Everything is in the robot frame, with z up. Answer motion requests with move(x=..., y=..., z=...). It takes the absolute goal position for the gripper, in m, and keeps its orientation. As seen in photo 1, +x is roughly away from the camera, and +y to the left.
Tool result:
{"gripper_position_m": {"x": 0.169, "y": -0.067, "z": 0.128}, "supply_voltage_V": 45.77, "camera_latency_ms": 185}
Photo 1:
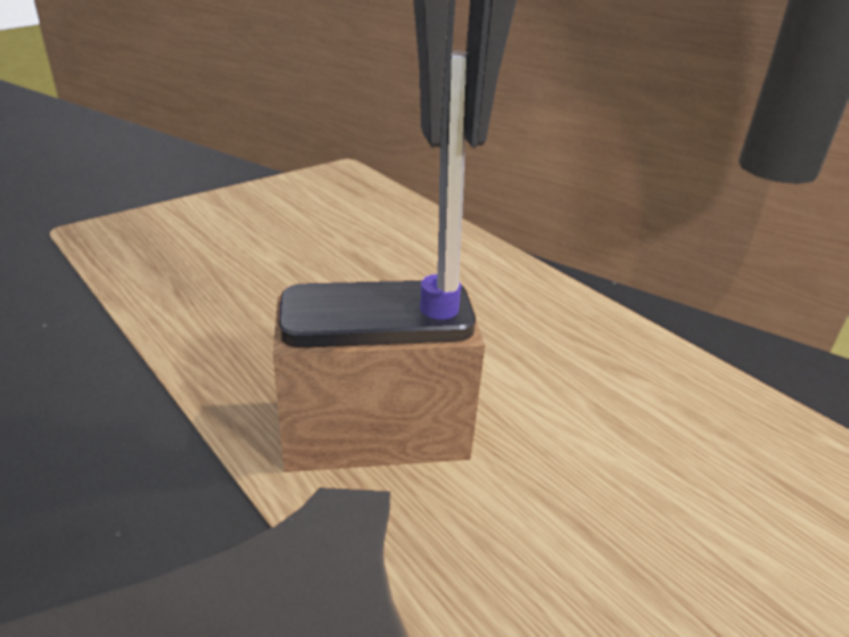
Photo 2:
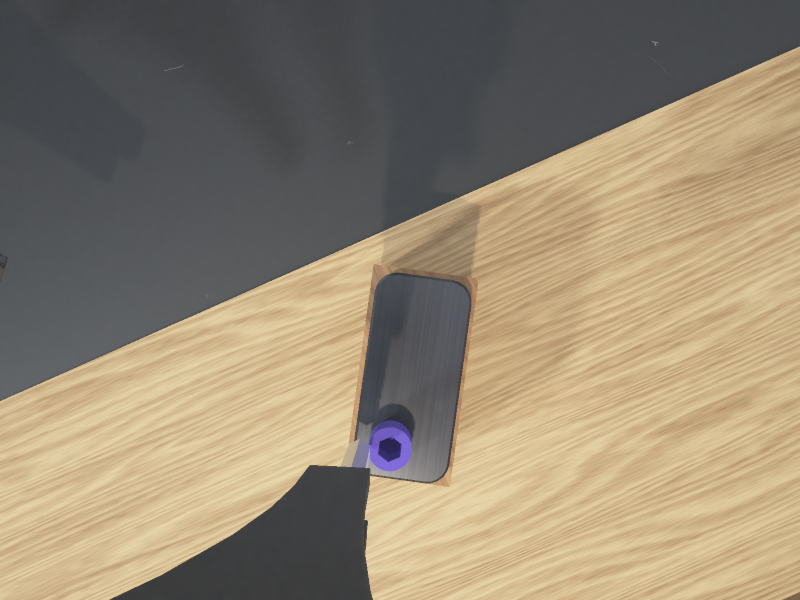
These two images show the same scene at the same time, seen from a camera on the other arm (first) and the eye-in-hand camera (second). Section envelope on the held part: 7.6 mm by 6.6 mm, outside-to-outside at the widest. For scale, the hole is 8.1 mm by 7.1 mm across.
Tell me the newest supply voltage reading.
45.77 V

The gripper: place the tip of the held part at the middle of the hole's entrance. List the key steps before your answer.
Now at {"x": 0.169, "y": -0.067, "z": 0.128}
Move by {"x": 0.009, "y": 0.001, "z": -0.004}
x: 0.169 + 0.009 = 0.178
y: -0.067 + 0.001 = -0.066
z: 0.128 - 0.004 = 0.124
So: move(x=0.178, y=-0.066, z=0.124)

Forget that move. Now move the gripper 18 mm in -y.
move(x=0.169, y=-0.085, z=0.128)
